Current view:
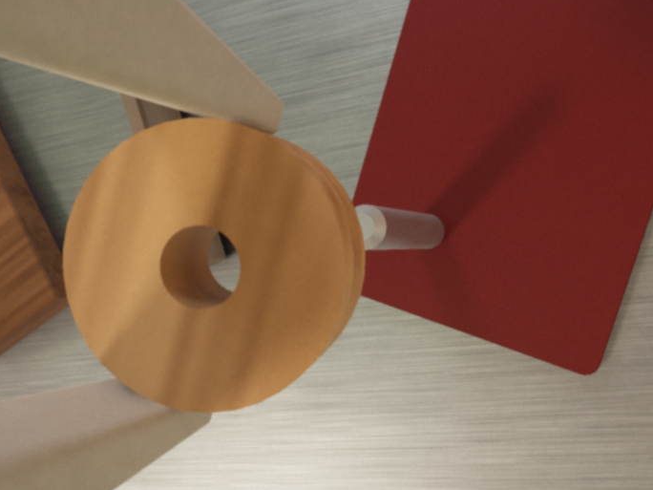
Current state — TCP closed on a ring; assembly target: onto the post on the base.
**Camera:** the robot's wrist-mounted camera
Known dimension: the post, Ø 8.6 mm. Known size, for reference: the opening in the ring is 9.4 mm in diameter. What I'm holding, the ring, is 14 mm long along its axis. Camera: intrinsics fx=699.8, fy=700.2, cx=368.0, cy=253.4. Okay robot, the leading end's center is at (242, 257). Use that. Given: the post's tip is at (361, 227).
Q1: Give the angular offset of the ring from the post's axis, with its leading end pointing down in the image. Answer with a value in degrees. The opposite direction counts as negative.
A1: -3
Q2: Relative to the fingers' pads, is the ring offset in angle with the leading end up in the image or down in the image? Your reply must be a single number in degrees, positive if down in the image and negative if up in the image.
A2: 0
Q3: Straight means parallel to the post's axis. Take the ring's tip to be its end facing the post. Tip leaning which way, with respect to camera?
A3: Away from the camera.
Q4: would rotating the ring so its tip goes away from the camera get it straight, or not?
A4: no
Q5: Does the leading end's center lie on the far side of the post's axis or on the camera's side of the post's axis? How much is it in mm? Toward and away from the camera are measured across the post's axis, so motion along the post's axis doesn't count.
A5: Far side, 1.1 mm
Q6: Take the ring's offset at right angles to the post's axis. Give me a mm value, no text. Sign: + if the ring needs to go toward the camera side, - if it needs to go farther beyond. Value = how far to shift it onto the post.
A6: 1.1
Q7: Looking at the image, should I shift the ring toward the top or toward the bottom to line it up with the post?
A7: Shift it toward the top of the image.
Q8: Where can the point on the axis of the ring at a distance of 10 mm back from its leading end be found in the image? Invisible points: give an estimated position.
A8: (214, 264)
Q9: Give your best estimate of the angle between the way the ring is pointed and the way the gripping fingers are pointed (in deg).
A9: 16 degrees
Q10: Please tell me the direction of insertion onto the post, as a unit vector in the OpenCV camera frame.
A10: [0.34, -0.01, 0.94]
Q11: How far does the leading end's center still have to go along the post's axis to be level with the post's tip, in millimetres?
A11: 41.7 mm
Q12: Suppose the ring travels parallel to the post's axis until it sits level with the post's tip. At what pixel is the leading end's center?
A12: (355, 253)
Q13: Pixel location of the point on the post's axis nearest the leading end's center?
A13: (250, 219)
